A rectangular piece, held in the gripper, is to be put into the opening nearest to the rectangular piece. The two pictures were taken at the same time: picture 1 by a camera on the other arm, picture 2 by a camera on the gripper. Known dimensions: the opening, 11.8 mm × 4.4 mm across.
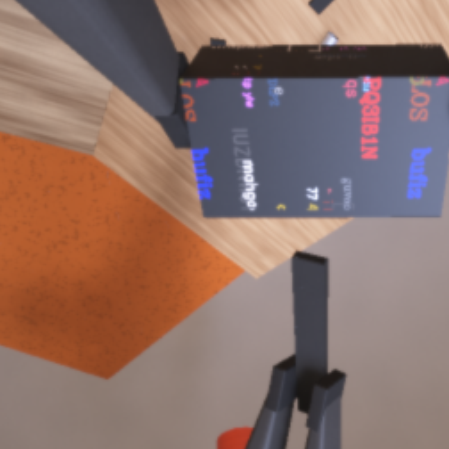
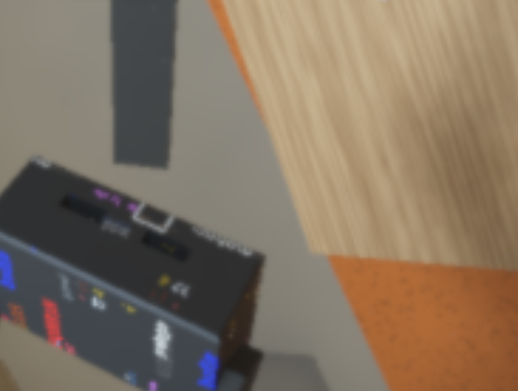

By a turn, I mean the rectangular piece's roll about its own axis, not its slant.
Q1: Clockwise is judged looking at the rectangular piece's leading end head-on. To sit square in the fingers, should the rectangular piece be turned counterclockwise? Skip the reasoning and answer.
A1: No
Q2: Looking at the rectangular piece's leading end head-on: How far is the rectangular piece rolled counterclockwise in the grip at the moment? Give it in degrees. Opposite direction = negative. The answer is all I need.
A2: 8
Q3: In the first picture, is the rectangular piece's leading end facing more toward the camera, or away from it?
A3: Toward
